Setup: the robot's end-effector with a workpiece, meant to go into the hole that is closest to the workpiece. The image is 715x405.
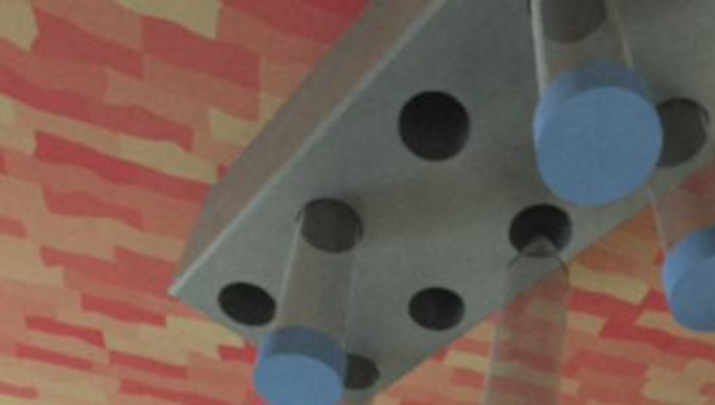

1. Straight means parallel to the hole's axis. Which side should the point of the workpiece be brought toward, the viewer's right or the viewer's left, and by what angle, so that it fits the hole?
The viewer's left, 8°

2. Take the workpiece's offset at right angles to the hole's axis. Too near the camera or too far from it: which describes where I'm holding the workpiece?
Too near the camera.

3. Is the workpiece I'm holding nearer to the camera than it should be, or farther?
It's nearer than it should be.
